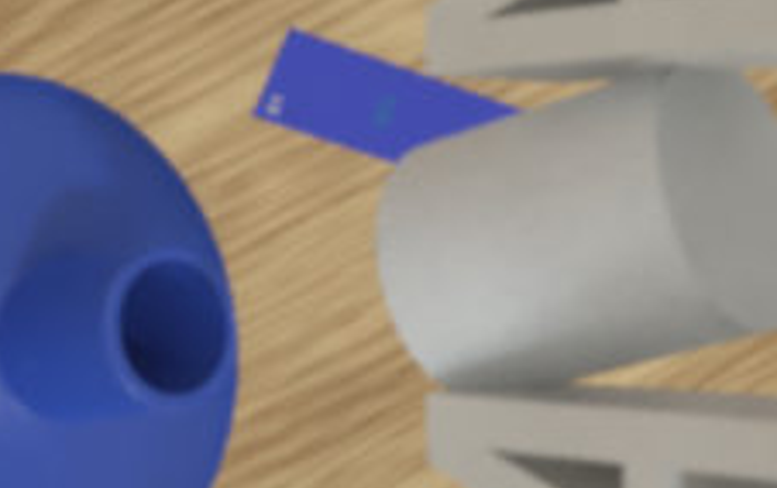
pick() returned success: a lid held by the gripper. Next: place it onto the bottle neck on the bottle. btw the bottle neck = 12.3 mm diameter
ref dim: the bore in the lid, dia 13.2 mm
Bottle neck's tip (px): (174, 327)
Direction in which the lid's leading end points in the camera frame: [-0.82, 0.26, 0.52]
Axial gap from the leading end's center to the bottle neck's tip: 31 mm
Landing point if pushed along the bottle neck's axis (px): (152, 315)
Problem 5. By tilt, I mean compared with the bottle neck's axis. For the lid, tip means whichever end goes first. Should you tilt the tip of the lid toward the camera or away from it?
away
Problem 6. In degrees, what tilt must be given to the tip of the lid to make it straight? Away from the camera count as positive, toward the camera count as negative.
+7°
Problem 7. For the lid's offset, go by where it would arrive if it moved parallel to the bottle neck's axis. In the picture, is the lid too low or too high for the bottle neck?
It's too high in the picture.
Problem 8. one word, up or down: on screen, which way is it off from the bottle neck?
up
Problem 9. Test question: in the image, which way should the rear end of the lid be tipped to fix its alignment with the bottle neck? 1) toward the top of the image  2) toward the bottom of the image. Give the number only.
2
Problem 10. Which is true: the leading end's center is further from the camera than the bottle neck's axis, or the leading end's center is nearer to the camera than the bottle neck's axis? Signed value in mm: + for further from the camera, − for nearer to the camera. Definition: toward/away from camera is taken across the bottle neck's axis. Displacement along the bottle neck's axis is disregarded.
-2
